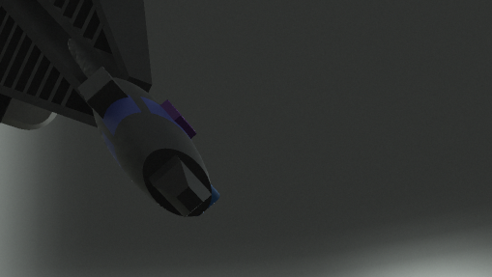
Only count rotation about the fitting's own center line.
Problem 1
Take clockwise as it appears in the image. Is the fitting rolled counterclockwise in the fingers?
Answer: no

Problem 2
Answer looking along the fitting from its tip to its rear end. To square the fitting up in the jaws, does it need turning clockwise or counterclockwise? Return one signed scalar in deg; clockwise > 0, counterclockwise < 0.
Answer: -25

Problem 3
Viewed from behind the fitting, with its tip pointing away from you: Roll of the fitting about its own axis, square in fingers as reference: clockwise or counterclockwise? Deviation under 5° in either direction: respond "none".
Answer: counterclockwise
